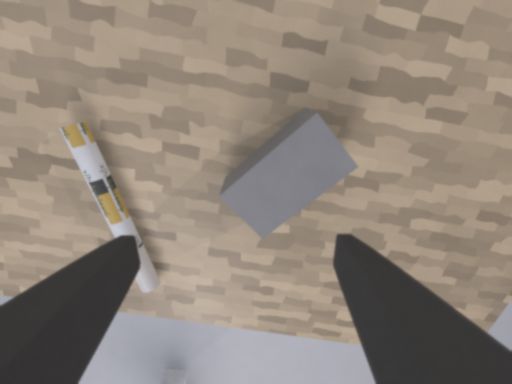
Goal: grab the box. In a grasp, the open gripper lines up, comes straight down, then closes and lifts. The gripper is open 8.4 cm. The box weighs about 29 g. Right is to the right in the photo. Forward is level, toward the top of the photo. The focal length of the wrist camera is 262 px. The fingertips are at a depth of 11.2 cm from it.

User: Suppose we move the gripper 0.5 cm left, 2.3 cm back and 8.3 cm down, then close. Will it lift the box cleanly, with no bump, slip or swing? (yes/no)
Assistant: no

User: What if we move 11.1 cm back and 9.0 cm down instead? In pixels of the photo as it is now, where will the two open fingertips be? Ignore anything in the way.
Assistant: (200, 294) and (293, 293)

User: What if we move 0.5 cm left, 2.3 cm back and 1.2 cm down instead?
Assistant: (145, 273) and (311, 272)

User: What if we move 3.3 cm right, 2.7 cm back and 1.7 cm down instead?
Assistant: (223, 275) and (382, 274)

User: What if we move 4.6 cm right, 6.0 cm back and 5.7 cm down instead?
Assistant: (249, 273) and (366, 273)

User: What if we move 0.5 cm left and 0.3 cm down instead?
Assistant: (129, 245) and (320, 244)

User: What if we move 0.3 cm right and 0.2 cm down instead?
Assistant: (146, 247) and (339, 246)

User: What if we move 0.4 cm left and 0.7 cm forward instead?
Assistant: (125, 236) and (326, 235)
